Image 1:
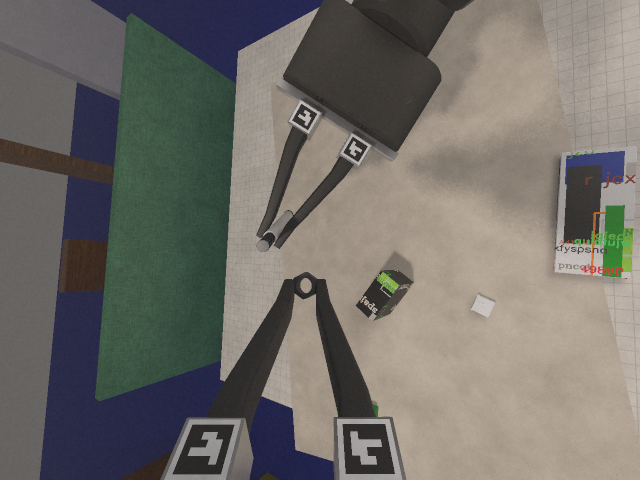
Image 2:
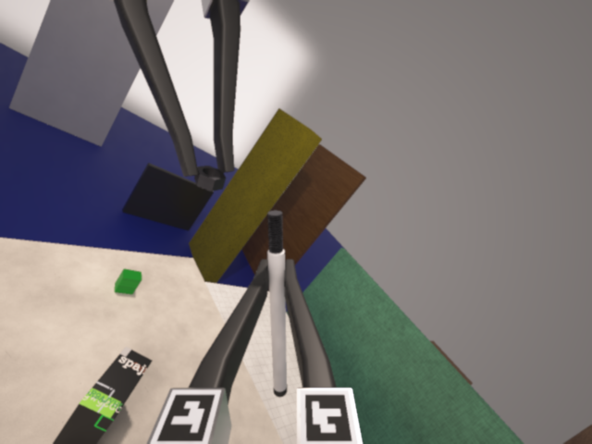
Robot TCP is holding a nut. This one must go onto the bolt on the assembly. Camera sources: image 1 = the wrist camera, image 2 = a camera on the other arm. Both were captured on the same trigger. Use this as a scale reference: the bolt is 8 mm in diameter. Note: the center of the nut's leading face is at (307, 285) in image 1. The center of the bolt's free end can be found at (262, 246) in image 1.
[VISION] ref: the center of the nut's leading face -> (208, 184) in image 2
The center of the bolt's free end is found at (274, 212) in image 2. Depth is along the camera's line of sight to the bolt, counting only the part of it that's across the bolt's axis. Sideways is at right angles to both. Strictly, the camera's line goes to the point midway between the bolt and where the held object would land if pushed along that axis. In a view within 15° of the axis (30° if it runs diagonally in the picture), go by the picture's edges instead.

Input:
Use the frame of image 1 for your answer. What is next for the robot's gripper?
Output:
Swing the nut's back end 20.9° right and 13.2° away from the camera, pivoting on its leading end. Move the nut 3.28 cm left and 0.67 cm toward the camera. Then push it straight on.
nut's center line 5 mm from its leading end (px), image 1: (304, 285)
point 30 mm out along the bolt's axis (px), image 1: (250, 261)
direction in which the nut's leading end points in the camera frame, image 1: [0.26, 0.12, 0.96]
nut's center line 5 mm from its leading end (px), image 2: (210, 175)
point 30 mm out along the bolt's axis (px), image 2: (273, 153)
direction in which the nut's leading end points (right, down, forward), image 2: [-0.38, 0.79, 0.48]
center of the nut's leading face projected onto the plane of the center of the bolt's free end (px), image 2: (211, 211)
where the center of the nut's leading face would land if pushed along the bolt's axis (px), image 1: (308, 276)
